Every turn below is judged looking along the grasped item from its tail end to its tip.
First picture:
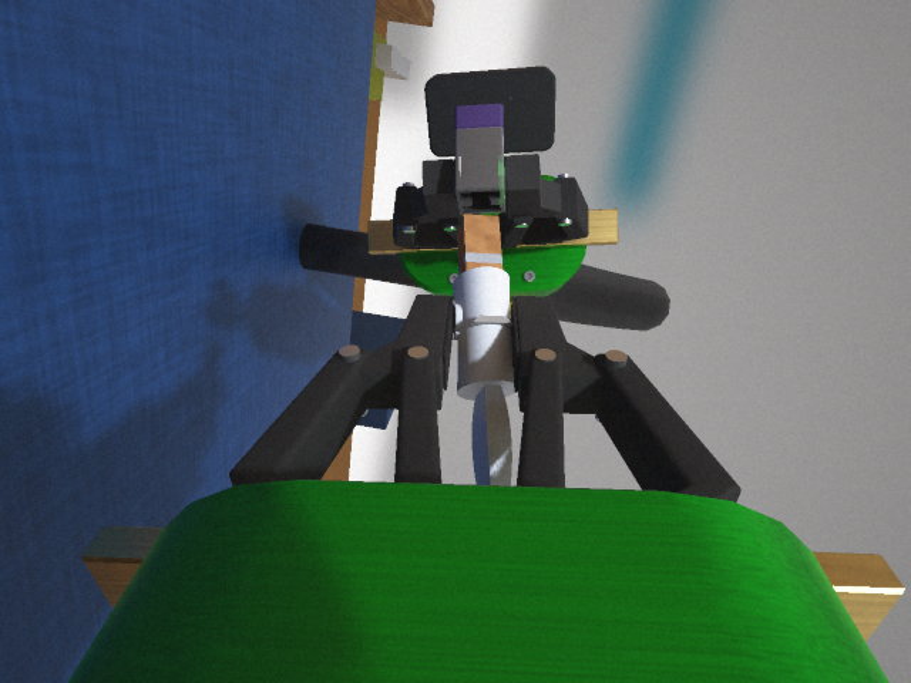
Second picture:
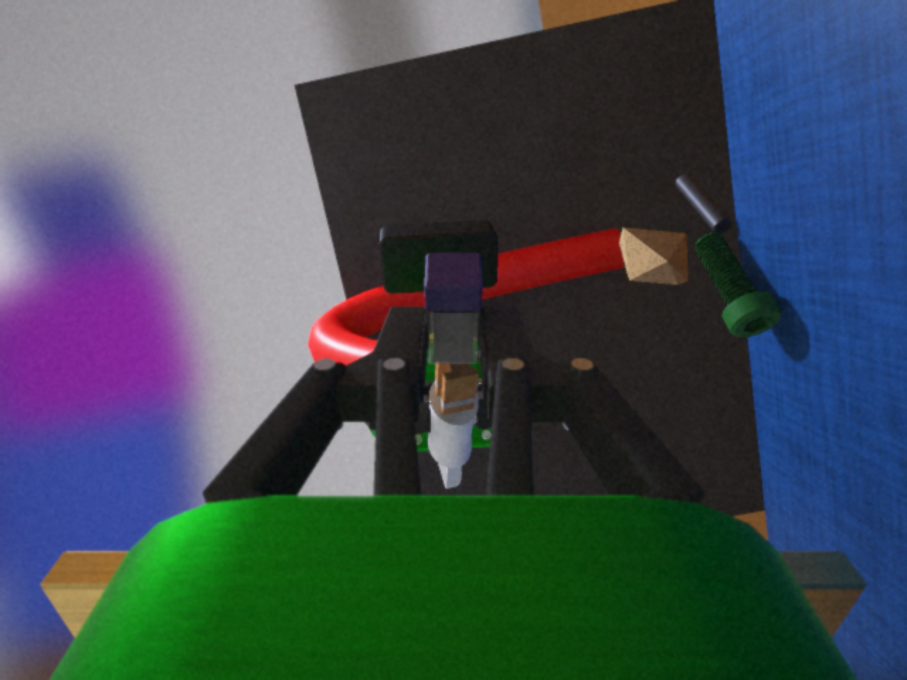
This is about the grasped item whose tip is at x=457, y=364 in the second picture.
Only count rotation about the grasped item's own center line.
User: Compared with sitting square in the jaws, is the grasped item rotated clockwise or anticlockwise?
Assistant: Clockwise
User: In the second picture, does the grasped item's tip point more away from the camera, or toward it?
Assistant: Toward
